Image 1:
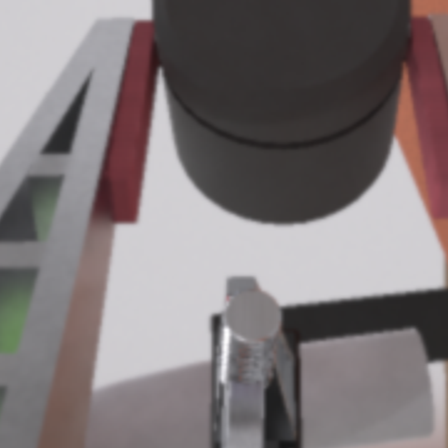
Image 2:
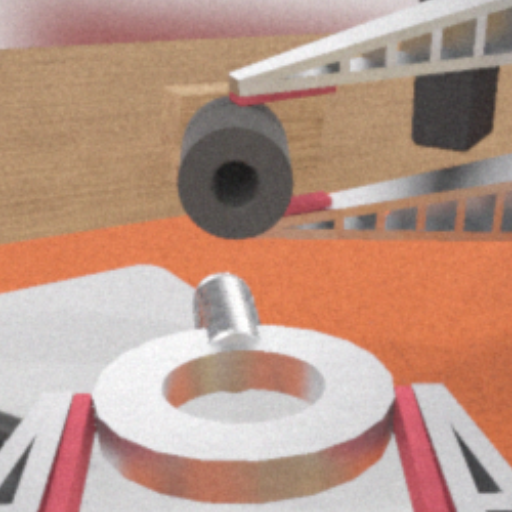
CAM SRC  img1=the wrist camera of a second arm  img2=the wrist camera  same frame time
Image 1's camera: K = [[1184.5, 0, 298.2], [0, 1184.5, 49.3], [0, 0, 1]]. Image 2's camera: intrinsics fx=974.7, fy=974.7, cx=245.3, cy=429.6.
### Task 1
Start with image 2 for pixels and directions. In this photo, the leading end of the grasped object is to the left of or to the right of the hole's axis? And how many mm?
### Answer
Left, 3 mm
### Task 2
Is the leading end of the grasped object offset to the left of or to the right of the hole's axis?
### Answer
Left
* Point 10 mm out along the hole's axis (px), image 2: [235, 201]
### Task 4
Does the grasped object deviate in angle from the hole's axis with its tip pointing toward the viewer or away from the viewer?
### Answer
Away
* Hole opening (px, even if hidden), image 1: [283, 123]
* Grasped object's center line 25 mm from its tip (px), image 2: [236, 367]
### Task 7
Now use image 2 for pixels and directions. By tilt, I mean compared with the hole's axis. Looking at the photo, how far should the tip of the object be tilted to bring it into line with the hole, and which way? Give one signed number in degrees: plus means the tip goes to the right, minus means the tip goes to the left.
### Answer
4.7°
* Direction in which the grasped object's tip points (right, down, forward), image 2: [-0.10, -0.48, 0.87]
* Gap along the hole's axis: 69 mm
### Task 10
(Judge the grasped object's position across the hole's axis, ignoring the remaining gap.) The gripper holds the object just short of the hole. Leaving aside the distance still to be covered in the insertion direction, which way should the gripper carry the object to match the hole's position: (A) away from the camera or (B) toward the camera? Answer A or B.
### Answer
A
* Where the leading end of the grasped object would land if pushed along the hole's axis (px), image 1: [235, 106]
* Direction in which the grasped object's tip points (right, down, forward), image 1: [0.09, -0.61, -0.79]
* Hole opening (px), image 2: [235, 185]
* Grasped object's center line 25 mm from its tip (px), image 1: [245, 374]
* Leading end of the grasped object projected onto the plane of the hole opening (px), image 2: [224, 160]
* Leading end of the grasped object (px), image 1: [252, 314]
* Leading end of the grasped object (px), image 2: [222, 301]
